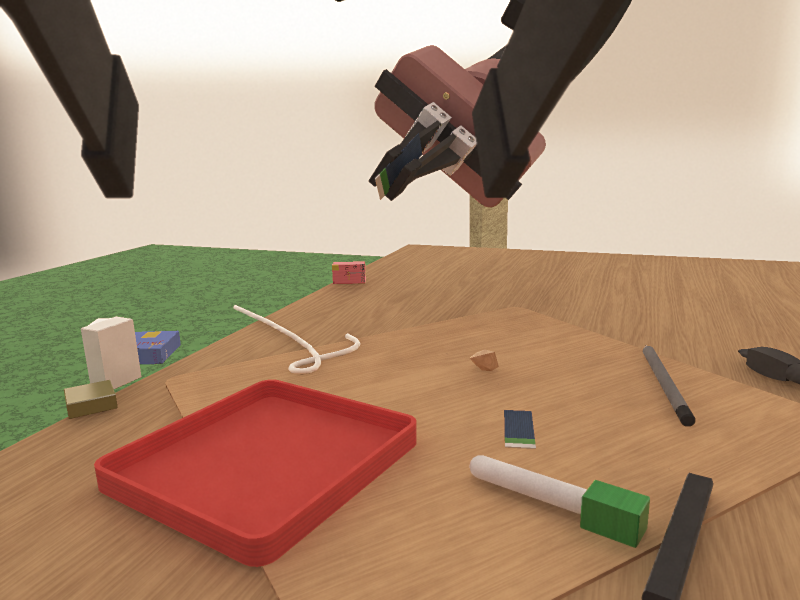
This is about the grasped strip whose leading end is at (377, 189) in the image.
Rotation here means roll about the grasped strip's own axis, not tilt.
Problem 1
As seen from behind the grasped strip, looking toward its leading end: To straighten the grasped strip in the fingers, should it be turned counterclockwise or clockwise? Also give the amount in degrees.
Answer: 29.8° counterclockwise

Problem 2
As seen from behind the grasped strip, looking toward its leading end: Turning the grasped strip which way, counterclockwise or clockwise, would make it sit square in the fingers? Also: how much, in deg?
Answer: 29.8° counterclockwise

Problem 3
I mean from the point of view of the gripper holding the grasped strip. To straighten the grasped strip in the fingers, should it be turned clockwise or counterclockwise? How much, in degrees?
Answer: 29.8° counterclockwise

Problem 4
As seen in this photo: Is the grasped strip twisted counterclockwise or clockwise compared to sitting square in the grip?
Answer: Counterclockwise
